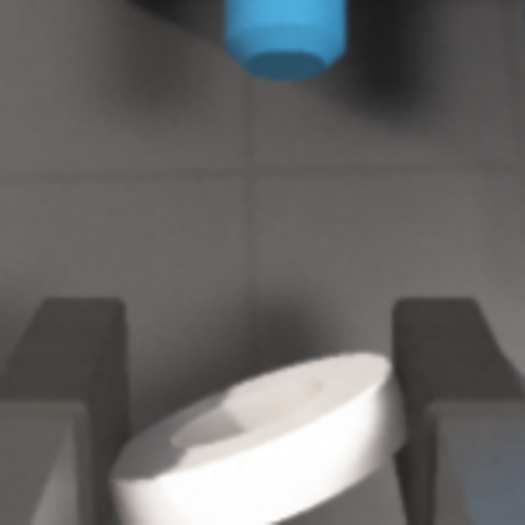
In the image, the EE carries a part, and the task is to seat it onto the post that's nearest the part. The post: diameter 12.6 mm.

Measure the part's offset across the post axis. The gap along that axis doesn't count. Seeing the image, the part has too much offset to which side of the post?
The left
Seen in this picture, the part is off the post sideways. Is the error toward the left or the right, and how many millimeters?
Toward the left, 3.7 mm
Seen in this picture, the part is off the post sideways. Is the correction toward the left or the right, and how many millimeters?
Toward the right, 3.7 mm
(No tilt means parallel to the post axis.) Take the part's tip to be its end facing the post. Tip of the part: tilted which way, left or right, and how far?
20.2° to the left
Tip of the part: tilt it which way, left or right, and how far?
20.2° to the right
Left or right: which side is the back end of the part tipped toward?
Right
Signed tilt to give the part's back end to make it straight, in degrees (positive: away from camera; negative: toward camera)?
-17.1°
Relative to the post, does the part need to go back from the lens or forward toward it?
Forward toward the lens, 2.5 mm.
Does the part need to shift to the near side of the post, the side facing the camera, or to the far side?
near
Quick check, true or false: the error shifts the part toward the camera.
False
